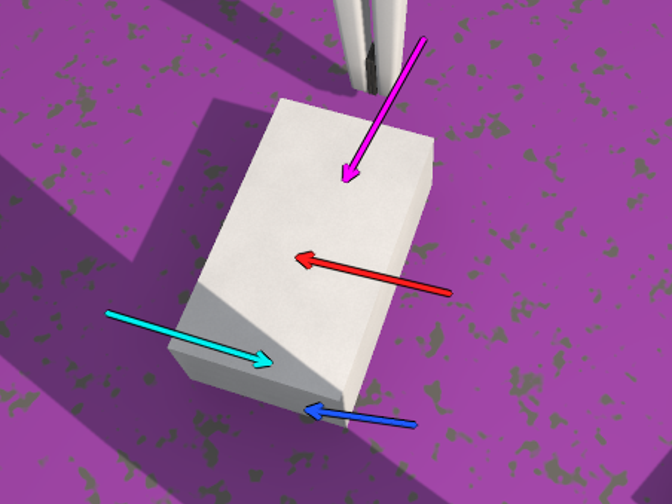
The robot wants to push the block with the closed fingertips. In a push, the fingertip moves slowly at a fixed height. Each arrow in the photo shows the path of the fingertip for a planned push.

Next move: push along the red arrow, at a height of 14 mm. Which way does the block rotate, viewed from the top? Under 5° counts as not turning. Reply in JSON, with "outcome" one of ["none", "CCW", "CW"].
{"outcome": "none"}
